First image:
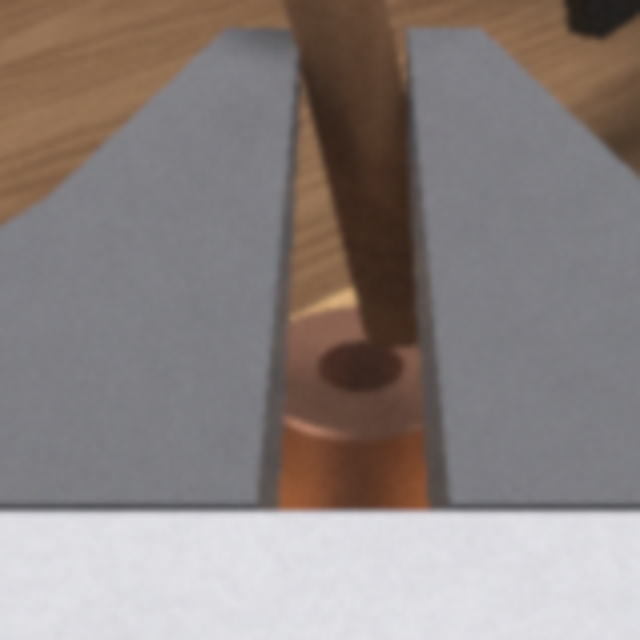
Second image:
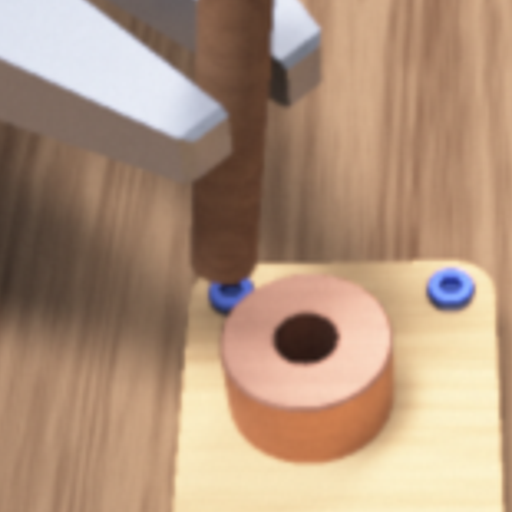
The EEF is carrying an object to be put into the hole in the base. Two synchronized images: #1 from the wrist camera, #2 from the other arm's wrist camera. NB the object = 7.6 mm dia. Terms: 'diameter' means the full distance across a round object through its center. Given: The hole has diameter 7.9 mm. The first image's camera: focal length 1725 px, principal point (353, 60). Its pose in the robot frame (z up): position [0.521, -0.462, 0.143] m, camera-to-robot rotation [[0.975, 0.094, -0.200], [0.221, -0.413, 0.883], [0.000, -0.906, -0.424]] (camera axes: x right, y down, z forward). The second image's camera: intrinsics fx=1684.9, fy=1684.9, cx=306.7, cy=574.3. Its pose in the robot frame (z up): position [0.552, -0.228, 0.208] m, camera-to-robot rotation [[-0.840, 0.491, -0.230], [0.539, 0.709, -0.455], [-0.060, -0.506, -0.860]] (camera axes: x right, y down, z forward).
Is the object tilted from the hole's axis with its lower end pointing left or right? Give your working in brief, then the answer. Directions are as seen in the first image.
Lower end at (407, 321)
20 mm back along its center line: (359, 111)
If it were straight, that would be at (411, 105)
The difference has a component of 51.3 px left
At about 12.89 px/mm, that's 51.3 / 12.89 = 4.0 mm
Its top leans asin(4.0 / 20) = 12° that way, so its lower end points right
=> right
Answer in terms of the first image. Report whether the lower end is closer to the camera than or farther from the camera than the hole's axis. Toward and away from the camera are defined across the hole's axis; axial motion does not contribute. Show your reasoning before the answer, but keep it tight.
The first image: lower end at (407, 321), hole at (360, 365)
The second image: lower end at (223, 261), hole at (305, 338)
Let g be the gap along the axis, d the offset away from the first image's camera, and s the offset to the right in the first image
s ≈ 4.0 mm
In the first image it looks 3.6 mm out along the axis: 0.82 g + 0.58 d - 0.01 s = 3.6
In the second image it looks 9.4 mm out along the axis: 0.62 g - 0.6 d - 0.5 s = 9.4
Solving: g = 10.3 mm, d = -8.3 mm
=> closer
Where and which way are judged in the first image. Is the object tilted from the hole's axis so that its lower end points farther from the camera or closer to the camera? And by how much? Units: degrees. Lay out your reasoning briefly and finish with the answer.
If it were straight, the object would be seen about 56° from end-on
It's seen about 56° from end-on
Its top leans 56 - 56 = 0°
=> 0 deg
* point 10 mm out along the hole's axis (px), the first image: (360, 270)
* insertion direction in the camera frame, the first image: [0.00, 0.91, 0.42]
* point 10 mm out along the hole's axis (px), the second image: (300, 282)
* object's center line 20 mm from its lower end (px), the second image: (230, 112)
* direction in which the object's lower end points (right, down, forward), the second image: [-0.08, 0.63, 0.78]
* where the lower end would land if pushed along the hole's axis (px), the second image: (232, 320)
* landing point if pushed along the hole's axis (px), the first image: (406, 422)
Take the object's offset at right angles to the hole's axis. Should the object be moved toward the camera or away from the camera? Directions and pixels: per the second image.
toward the camera
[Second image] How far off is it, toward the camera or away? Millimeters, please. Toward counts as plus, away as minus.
-4.1 mm
